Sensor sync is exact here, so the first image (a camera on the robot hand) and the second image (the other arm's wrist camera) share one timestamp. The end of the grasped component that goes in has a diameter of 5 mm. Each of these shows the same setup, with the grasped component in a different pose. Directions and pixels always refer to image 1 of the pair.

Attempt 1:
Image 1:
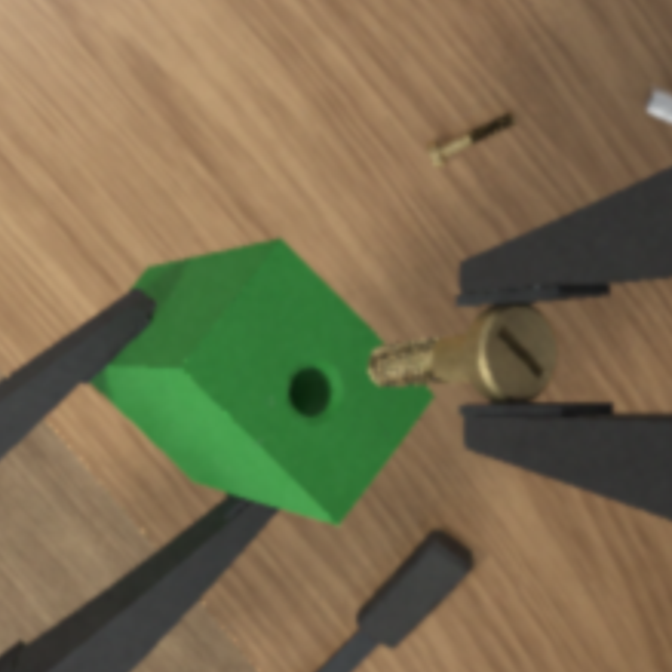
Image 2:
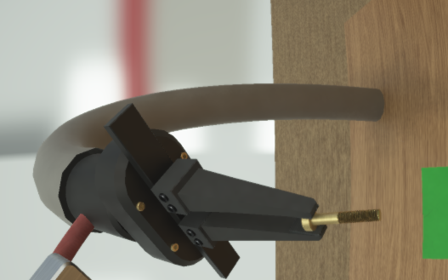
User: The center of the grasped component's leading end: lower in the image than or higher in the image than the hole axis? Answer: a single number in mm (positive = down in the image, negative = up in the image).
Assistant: -4

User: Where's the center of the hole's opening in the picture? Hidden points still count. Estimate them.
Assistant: (313, 392)

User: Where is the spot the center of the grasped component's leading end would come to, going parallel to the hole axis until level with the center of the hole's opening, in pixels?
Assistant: (324, 364)

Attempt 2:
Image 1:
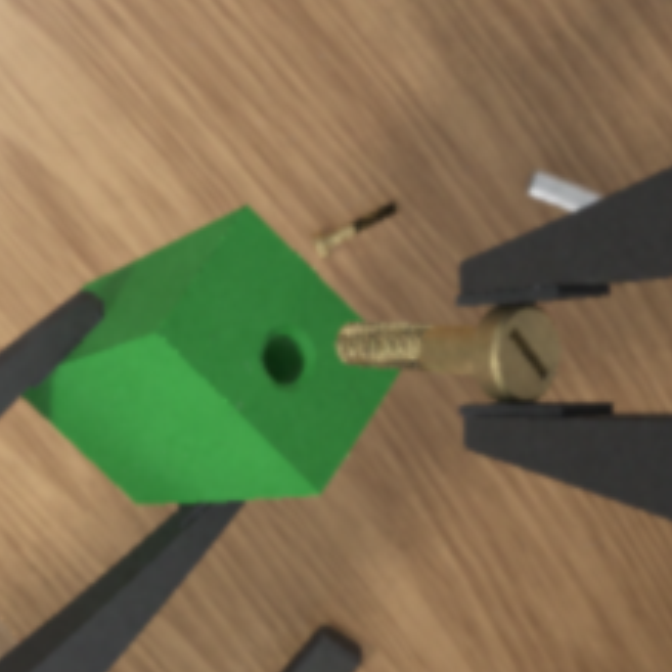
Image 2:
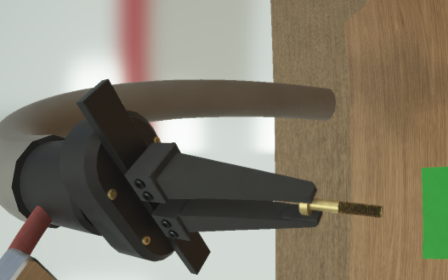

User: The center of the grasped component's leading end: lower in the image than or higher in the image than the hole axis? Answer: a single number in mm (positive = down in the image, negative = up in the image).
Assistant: 0

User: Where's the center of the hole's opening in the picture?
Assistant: (288, 358)

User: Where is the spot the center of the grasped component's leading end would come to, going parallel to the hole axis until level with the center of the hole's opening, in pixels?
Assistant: (285, 360)
